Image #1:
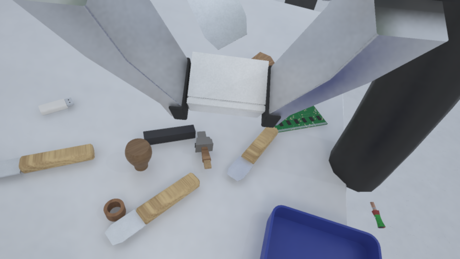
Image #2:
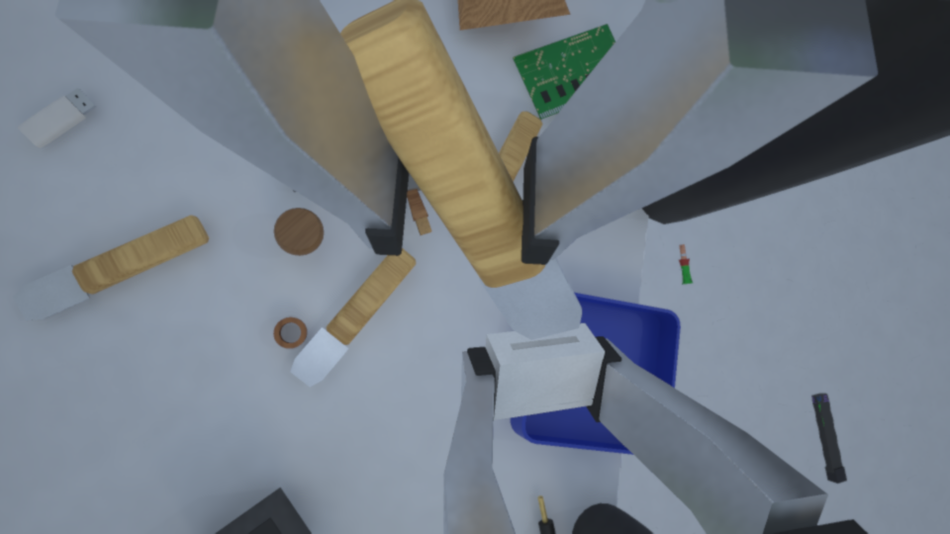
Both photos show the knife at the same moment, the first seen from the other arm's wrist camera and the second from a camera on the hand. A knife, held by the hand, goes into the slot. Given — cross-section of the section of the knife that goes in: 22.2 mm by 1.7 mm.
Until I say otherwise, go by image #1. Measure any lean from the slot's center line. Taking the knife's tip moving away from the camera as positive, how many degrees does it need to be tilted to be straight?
-10°
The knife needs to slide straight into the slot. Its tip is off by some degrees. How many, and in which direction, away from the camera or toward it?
10 degrees, away from the camera.
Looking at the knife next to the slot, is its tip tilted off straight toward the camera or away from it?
Its tip is tilted off away from the camera.
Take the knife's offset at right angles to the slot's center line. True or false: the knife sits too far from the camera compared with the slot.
False
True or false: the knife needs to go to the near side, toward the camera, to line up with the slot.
False
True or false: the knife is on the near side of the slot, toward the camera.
True
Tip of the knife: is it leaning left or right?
Right.
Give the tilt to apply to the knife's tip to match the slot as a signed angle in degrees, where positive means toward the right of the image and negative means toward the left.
-31°
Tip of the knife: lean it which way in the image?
Left
